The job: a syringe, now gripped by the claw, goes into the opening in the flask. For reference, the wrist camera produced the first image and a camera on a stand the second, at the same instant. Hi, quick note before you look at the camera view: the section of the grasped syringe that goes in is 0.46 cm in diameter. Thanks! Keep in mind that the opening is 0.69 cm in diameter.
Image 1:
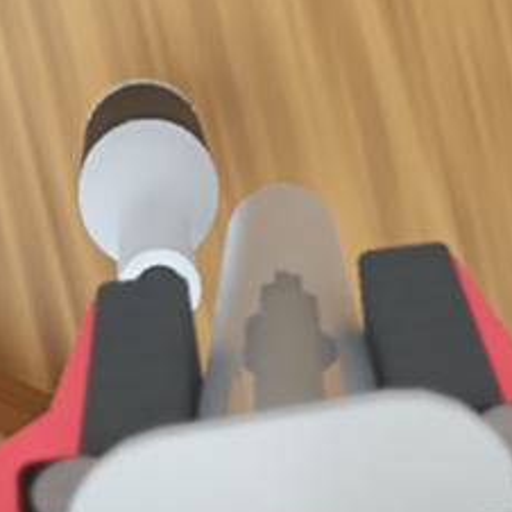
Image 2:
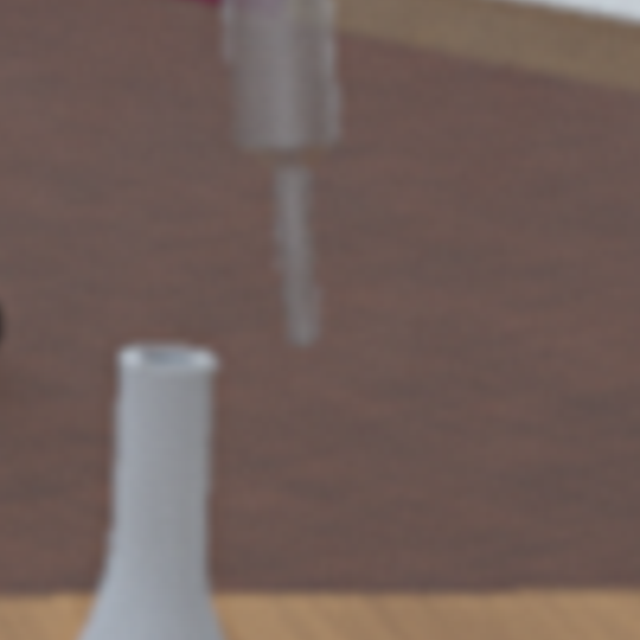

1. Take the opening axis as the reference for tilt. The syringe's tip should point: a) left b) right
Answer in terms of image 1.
a

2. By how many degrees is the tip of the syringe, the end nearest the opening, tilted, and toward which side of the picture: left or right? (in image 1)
6° to the right

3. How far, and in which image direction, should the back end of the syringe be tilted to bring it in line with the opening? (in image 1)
6° to the right

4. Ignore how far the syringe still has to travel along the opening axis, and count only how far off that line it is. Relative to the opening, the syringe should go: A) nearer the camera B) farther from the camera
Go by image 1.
B

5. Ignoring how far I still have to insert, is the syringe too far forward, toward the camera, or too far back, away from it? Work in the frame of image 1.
It's too far forward.

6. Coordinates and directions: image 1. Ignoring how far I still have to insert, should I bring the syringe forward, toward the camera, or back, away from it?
I should bring it back.

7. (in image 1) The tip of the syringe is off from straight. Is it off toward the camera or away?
away

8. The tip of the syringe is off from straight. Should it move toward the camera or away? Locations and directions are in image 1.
toward

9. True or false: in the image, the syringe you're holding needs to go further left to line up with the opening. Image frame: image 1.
True
